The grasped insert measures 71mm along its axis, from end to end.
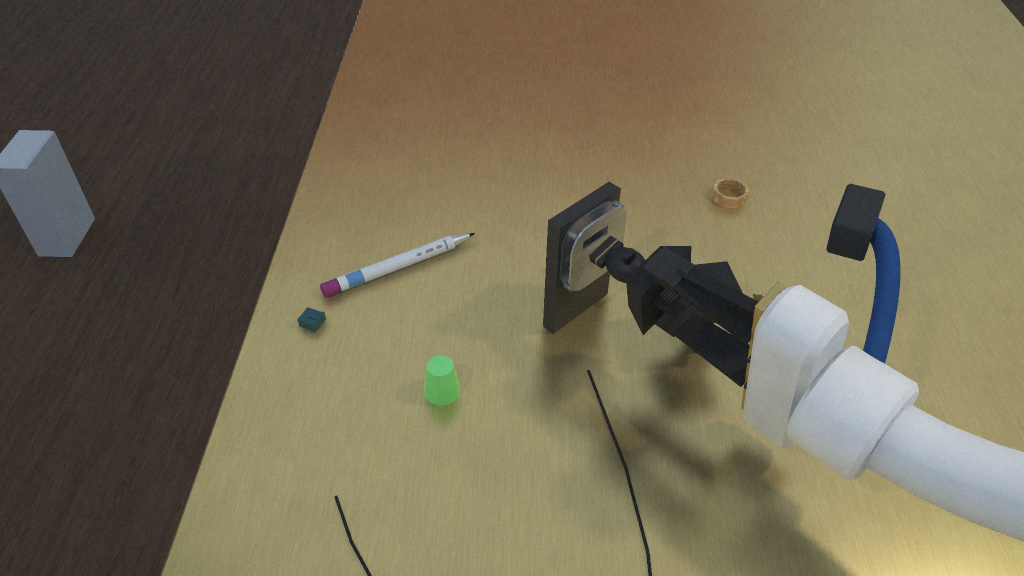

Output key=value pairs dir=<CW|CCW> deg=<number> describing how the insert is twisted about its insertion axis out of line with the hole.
dir=CCW deg=14
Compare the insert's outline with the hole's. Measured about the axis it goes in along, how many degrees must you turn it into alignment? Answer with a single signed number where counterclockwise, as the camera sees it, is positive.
-14 degrees
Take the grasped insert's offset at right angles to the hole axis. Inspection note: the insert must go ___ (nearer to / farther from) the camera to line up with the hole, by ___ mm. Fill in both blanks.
Farther from, 6.5 mm
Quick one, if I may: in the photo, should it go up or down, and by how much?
Up, 4.2 mm
